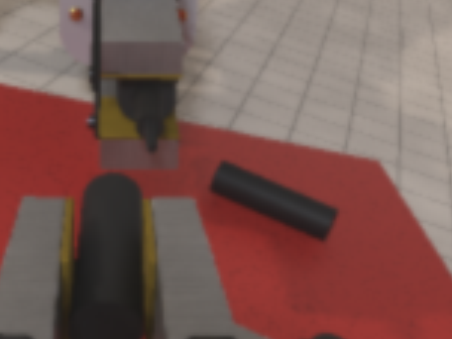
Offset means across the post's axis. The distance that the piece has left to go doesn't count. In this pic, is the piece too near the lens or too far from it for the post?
Too far

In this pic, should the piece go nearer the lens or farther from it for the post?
Nearer

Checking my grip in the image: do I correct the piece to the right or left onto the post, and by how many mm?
Right, 8.4 mm

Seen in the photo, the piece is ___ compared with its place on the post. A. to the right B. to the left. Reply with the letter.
B

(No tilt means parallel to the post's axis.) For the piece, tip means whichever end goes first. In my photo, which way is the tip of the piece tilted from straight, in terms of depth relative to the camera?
Away from the camera

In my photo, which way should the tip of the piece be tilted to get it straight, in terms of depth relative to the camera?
Toward the camera

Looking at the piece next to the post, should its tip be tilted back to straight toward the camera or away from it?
Its tip should be tilted back toward the camera.

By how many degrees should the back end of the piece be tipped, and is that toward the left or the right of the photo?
2°, toward the right.

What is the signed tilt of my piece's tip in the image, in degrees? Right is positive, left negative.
2°
